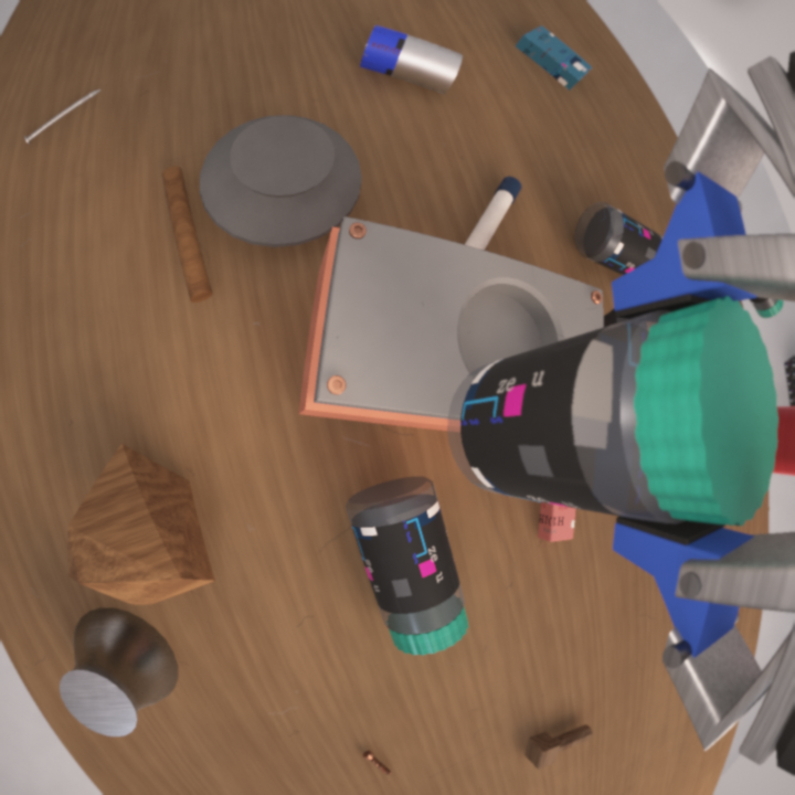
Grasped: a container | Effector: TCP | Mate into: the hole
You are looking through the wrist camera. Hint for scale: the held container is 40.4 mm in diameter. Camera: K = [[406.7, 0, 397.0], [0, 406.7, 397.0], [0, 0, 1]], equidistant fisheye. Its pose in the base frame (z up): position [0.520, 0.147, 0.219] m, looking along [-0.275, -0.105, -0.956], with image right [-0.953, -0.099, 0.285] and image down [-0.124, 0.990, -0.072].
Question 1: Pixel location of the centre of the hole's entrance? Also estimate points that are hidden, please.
x=515, y=339
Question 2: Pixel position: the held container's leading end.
x=502, y=427
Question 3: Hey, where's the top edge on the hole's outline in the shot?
x=501, y=282
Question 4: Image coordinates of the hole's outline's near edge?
x=463, y=347
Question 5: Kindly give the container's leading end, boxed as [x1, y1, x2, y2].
[450, 369, 546, 485]
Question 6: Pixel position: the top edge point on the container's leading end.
x=490, y=370
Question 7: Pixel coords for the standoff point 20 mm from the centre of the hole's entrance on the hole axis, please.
x=546, y=327
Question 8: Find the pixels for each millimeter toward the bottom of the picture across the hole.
2.6
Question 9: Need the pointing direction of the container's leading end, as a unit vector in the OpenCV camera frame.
[-0.33, 0.09, 0.94]
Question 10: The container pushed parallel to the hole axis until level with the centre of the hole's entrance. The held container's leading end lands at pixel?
x=473, y=427
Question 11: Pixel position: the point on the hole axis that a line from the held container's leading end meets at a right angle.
x=546, y=327
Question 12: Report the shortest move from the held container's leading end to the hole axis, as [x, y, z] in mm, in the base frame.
[-15.3, -35.2, 0.0]
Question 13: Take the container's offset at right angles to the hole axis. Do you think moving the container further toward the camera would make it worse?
Yes
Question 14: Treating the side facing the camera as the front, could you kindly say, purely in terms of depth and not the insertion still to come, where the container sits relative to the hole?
In front of it
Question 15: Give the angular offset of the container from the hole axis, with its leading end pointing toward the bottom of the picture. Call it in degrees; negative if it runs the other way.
1
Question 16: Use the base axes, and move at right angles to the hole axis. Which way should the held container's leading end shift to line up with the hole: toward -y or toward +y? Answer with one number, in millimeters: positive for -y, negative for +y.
35.2
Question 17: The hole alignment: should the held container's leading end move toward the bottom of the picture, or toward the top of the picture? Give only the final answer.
up
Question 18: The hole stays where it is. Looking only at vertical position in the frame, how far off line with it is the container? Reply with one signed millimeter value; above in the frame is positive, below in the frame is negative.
-28.6 mm
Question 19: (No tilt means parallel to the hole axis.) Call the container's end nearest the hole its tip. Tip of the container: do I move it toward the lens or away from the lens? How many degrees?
Away from the lens, 3°
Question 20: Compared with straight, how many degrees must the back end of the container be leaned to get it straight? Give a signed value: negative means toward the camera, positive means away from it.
-3°
